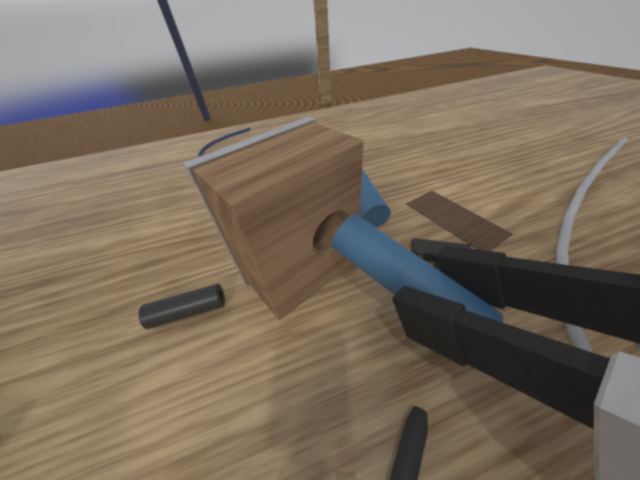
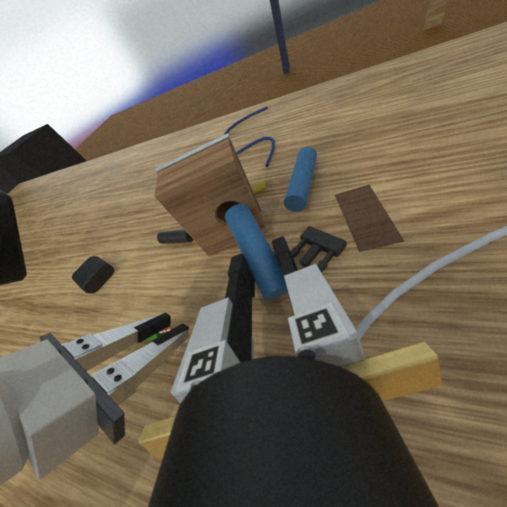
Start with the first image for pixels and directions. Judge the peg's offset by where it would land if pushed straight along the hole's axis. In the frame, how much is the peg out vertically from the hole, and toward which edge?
5.2 mm, toward the top edge
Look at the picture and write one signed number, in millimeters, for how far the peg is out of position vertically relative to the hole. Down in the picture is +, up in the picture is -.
-5.2 mm
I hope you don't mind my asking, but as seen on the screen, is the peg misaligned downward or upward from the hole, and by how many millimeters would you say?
Upward, 5.2 mm
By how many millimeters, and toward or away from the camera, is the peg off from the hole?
3.6 mm away from the camera.
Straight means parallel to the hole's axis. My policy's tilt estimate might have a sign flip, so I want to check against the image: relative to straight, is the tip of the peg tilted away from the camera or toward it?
The tip is tilted toward the camera.
